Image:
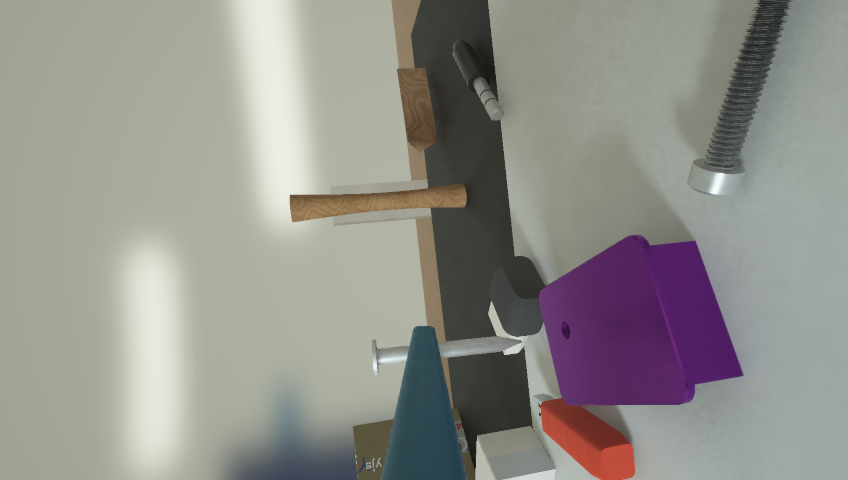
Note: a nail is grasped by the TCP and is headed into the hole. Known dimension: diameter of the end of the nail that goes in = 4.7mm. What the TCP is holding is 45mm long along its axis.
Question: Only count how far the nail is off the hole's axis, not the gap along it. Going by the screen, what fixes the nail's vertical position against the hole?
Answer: Bring it higher

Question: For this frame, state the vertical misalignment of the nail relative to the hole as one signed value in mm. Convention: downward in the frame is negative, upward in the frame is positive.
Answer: -1.4 mm

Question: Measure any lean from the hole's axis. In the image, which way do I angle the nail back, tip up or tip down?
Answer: Tip up

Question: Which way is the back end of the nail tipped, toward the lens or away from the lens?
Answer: Away from the lens

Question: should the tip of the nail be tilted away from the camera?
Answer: yes

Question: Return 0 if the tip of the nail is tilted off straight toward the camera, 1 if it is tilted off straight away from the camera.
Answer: 0

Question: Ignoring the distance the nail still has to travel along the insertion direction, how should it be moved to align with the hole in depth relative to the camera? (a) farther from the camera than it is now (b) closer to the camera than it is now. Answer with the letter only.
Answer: b
